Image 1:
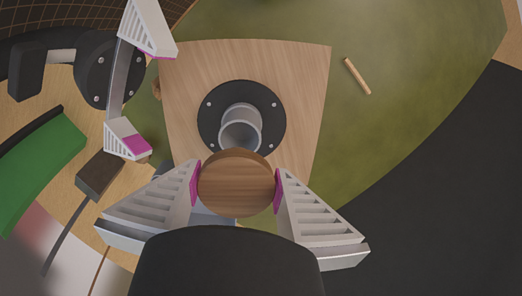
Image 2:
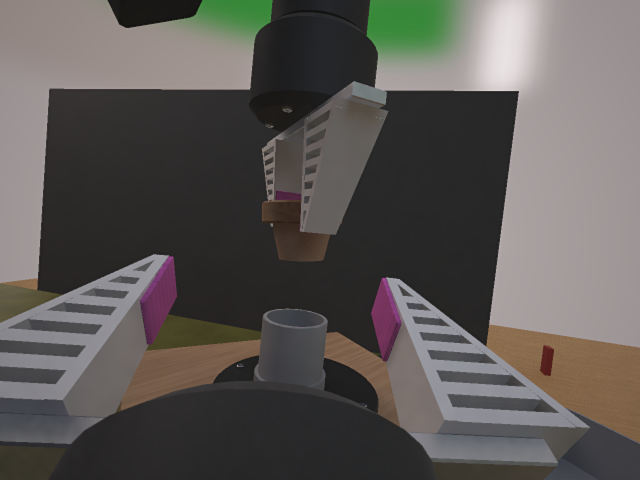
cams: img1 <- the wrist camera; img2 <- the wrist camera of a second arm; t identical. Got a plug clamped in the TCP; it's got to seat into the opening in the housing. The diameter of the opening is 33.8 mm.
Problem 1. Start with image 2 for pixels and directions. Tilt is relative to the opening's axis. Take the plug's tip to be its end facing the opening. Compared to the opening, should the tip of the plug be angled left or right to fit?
Left.
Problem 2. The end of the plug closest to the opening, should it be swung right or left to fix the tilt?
It should be swung left.
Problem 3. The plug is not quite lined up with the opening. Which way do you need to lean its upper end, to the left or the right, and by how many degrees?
To the right, 4°
